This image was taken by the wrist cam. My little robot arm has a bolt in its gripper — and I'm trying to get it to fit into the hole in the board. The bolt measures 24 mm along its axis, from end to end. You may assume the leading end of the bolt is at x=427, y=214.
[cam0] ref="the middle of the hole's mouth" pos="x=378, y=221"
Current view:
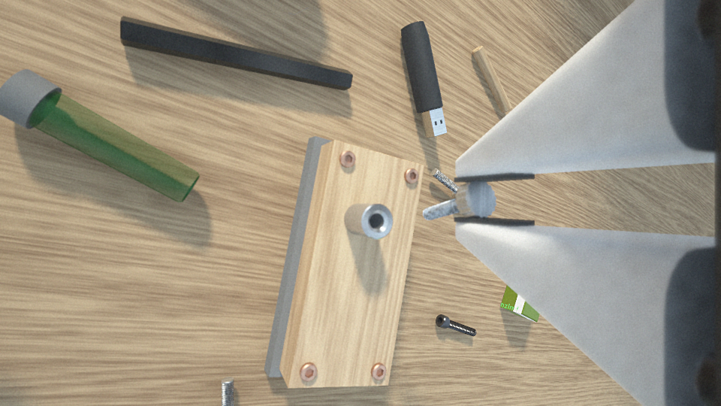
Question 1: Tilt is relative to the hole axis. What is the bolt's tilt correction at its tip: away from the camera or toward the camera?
The tip needs 3° toward the camera.
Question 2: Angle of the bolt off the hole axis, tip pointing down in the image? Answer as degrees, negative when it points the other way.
11
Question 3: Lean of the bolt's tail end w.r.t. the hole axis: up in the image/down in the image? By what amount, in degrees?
up, 11°
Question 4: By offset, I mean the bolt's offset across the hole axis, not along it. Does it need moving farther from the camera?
No.
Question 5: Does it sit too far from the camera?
Yes.
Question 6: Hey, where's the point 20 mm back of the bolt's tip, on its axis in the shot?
x=471, y=201
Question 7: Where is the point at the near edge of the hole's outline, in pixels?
x=370, y=220
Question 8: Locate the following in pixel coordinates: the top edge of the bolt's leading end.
x=427, y=207
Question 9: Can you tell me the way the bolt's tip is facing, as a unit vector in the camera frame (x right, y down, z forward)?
[-0.38, 0.20, 0.90]
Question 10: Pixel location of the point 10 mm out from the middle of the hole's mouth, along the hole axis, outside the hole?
x=394, y=223
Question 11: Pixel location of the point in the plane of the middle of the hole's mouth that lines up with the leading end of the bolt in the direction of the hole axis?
x=414, y=213
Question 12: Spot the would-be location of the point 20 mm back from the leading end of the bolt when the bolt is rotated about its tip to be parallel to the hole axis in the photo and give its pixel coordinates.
x=474, y=217
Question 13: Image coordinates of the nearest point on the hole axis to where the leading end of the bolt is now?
x=389, y=222
